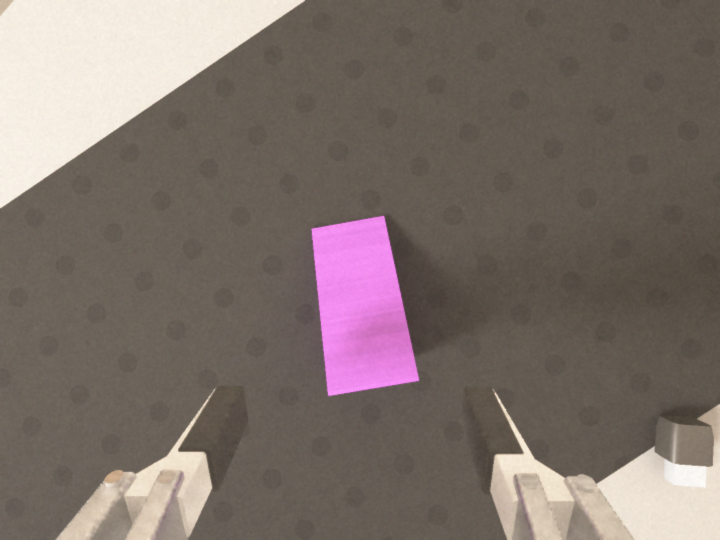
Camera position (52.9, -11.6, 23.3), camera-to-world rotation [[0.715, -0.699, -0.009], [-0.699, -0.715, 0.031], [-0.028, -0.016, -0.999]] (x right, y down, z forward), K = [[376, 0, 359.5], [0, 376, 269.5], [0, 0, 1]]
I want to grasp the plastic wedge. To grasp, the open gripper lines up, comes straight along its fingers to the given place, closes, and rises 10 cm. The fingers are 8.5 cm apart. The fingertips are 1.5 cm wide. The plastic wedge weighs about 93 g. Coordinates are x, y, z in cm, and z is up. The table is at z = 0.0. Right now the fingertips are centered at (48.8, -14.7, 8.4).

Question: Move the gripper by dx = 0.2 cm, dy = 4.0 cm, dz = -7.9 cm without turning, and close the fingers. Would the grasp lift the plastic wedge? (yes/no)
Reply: no

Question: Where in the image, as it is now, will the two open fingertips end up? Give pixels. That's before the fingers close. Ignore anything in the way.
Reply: (247, 311) and (386, 310)
